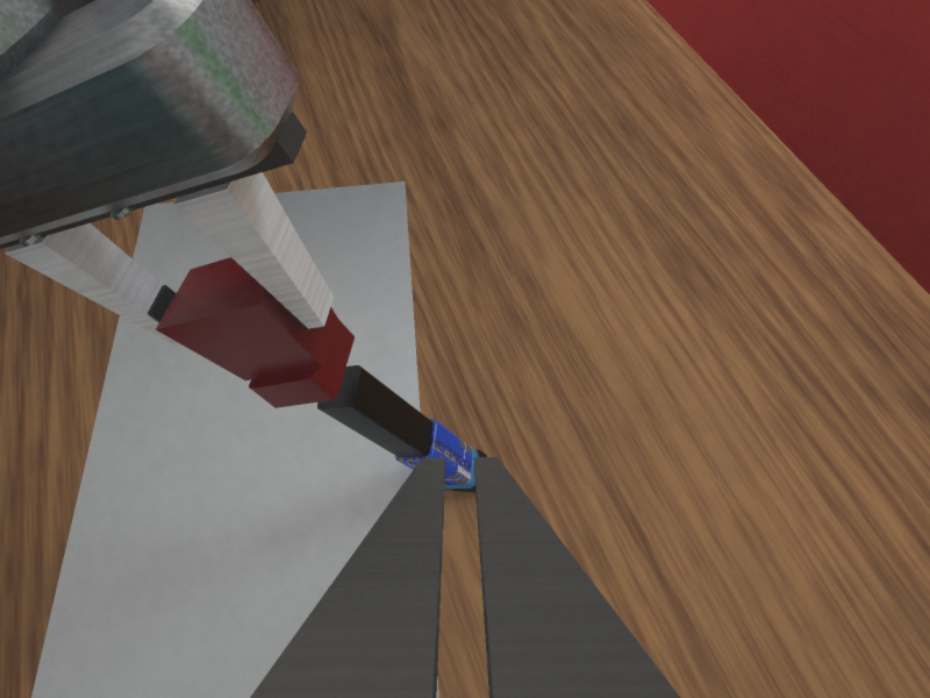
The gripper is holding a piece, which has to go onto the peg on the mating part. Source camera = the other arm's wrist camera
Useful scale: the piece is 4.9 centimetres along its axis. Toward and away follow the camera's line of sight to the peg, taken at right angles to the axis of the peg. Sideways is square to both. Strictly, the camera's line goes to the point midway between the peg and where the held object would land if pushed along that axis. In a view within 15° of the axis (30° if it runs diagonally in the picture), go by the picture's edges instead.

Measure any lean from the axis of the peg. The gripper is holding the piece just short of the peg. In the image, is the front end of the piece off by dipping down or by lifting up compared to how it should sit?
down
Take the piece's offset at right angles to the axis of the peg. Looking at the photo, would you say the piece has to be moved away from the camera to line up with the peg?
Yes
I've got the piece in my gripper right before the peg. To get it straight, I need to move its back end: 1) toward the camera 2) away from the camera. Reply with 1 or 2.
1
